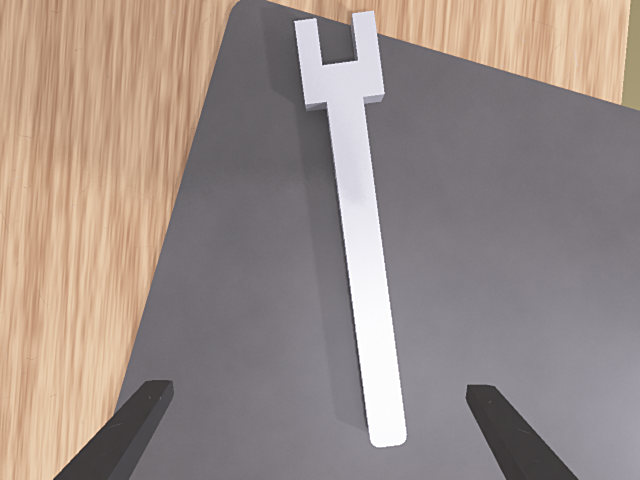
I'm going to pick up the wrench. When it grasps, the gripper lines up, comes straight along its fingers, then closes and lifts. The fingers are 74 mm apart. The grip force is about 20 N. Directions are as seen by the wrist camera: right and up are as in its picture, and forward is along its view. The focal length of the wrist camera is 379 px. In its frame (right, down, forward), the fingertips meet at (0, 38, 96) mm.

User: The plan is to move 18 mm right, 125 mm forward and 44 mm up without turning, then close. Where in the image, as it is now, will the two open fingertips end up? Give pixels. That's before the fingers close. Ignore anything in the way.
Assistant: (286, 227) and (413, 229)

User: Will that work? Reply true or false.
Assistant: true
